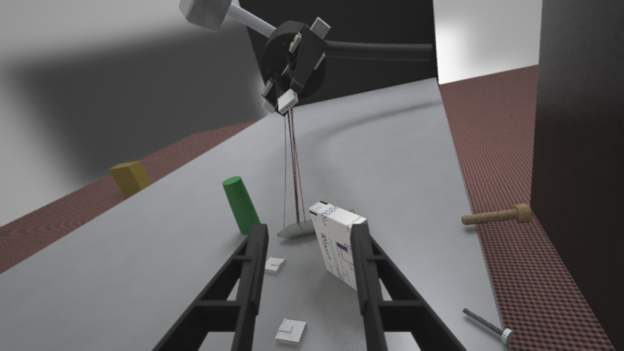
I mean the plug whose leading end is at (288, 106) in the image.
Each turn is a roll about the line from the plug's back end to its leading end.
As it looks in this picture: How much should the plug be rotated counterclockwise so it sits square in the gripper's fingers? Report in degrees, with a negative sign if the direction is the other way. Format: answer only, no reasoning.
15
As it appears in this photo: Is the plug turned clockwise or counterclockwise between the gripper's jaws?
clockwise
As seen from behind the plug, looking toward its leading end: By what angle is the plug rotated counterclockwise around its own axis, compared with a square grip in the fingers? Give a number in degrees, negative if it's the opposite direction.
15
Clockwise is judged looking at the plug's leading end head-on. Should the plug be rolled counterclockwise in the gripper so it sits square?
yes
